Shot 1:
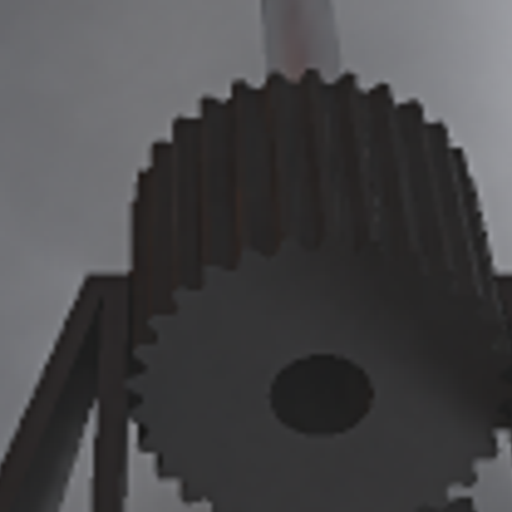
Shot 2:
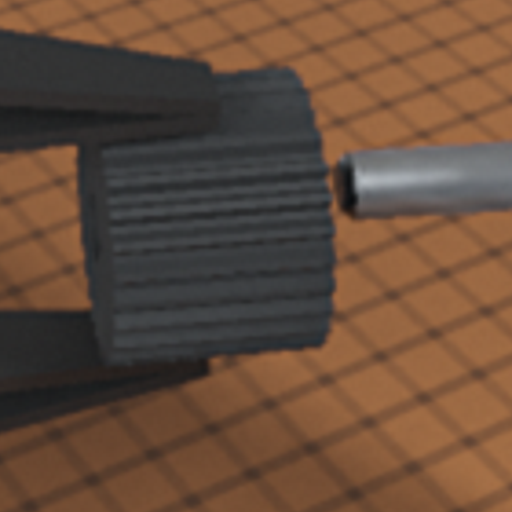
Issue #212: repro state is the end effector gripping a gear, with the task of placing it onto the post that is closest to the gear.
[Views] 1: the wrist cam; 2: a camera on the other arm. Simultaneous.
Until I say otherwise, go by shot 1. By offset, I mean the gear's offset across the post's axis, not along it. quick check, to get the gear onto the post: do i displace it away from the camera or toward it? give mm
toward the camera, 0.8 mm
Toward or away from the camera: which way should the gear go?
Toward the camera
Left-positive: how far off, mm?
1.1 mm
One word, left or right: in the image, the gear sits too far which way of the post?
left
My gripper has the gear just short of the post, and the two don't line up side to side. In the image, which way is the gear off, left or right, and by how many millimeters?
Left, 1.1 mm
